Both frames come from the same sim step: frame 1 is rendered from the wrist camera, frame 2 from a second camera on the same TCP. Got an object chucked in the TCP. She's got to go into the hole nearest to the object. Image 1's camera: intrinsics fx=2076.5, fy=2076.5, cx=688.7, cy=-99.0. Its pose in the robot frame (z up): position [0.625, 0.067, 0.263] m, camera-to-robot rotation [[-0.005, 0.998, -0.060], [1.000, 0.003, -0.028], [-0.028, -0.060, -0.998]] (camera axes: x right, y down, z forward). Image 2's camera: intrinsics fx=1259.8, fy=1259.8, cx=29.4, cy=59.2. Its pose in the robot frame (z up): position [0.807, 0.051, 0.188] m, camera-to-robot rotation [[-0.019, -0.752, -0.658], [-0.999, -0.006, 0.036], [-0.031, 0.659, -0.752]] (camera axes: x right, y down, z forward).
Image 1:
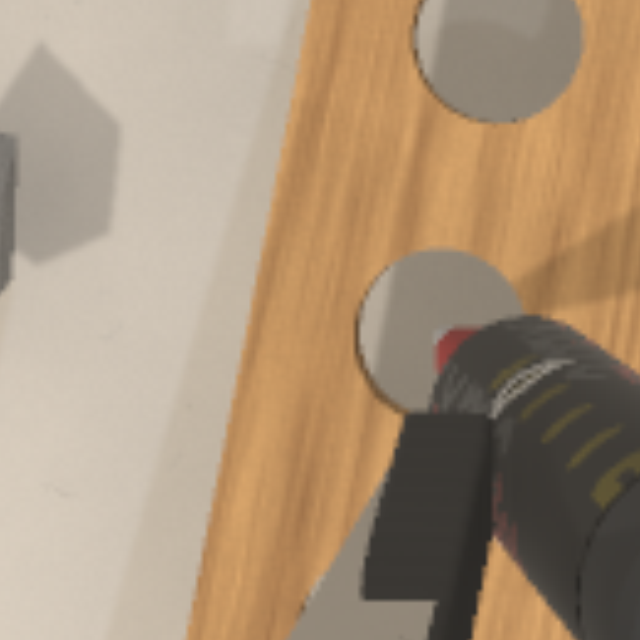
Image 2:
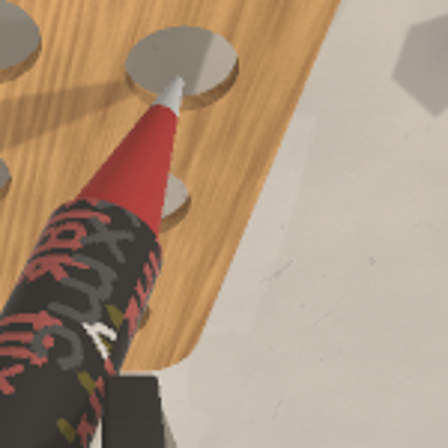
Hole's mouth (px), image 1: [440, 336]
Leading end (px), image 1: [442, 335]
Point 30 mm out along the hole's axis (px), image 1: [395, 381]
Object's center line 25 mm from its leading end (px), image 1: [489, 379]
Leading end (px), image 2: [178, 80]
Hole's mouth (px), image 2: [181, 70]
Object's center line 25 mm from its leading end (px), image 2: [135, 176]
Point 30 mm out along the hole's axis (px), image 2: [192, 197]
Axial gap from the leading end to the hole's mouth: 2.3 mm
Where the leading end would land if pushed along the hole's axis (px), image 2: [177, 71]
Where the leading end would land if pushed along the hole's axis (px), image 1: [445, 332]
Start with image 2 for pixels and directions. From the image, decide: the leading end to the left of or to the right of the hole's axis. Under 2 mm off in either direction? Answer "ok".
ok
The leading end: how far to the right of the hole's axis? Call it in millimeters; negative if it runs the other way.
-0.7
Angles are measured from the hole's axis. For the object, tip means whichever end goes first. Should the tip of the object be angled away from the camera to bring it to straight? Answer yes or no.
no
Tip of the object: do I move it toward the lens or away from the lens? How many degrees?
Toward the lens, 5°
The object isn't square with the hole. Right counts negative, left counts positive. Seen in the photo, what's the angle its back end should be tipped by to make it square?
-19°
